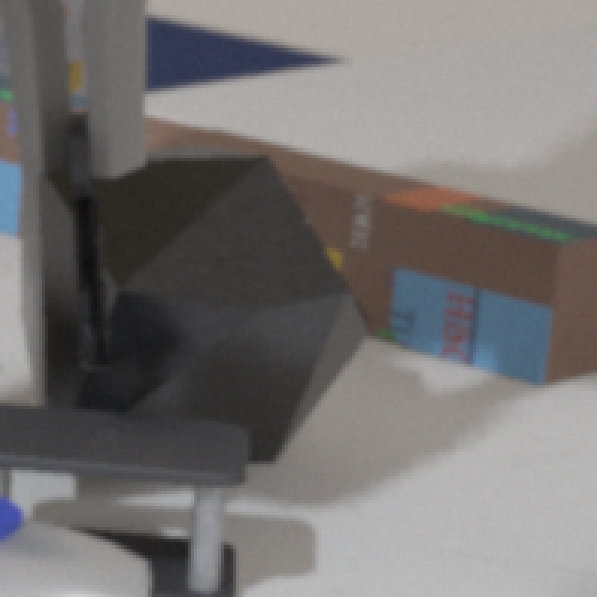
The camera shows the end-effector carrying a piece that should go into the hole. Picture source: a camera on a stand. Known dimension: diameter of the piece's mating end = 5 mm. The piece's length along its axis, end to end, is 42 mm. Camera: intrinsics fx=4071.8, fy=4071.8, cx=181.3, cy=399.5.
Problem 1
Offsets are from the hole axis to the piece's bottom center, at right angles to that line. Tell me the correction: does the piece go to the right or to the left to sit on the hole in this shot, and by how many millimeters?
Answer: To the right, 3 millimeters

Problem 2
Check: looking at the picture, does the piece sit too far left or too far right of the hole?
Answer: Too far left

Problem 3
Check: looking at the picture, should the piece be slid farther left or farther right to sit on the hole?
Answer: Farther right

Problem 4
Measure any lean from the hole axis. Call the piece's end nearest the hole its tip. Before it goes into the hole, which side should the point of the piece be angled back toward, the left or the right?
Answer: It should be angled back toward the left.
